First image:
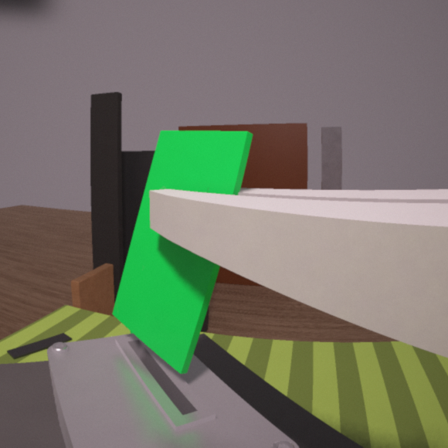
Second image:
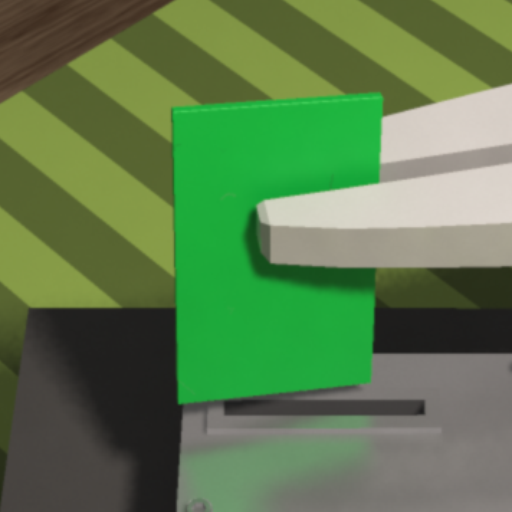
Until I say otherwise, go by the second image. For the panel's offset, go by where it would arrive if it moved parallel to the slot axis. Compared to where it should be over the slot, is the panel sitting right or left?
left

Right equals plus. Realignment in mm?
12.6 mm

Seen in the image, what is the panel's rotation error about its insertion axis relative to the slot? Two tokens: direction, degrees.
anticlockwise 11.1

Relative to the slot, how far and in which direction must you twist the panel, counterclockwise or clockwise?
Twist it 11.1° clockwise.

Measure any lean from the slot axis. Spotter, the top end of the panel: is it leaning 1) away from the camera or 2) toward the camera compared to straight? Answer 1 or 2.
1

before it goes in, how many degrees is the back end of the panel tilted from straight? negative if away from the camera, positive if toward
-16.1°

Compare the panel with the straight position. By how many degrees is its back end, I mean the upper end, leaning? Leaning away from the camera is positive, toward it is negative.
+16.1°
